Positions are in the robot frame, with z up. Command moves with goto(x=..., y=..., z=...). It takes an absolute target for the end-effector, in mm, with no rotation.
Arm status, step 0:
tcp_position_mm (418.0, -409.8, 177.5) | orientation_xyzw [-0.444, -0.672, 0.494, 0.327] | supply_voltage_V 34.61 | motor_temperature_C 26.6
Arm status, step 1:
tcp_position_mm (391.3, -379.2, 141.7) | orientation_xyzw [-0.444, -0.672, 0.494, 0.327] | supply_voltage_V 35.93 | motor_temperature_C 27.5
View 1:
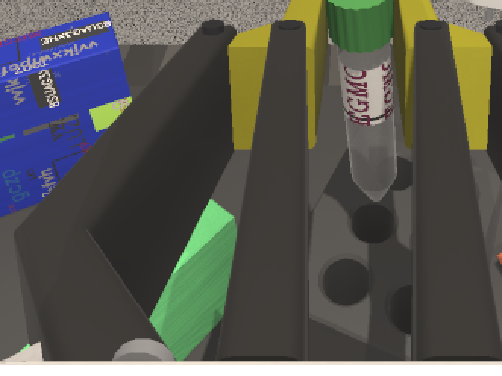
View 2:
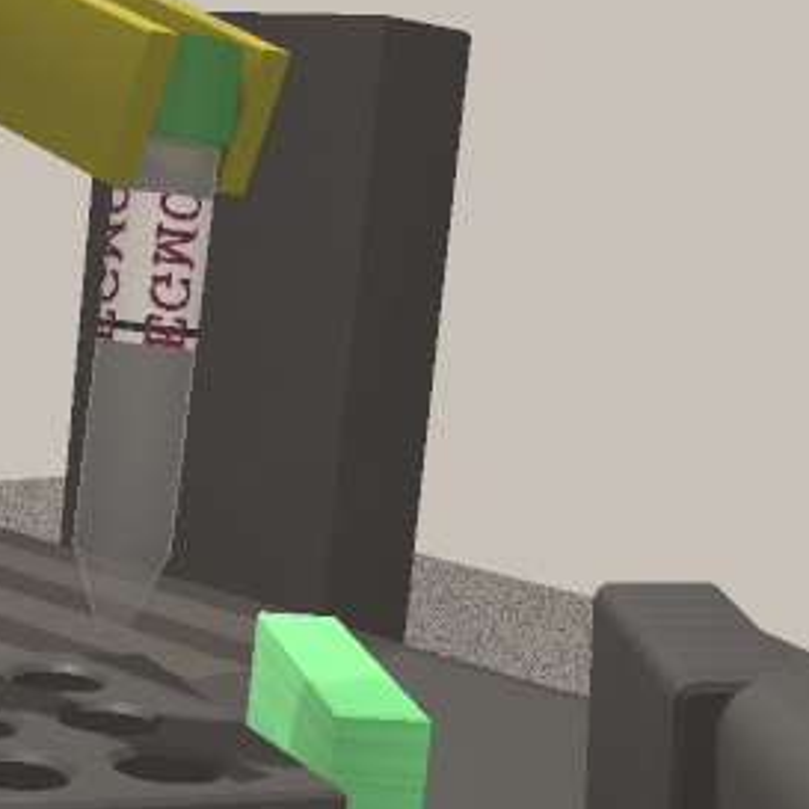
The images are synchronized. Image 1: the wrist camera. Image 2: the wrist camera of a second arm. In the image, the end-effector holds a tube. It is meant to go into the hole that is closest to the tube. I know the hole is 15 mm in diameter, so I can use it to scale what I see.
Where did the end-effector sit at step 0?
(418.0, -409.8, 177.5)

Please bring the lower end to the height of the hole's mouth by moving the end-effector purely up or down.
goto(x=391.3, y=-379.2, z=129.0)
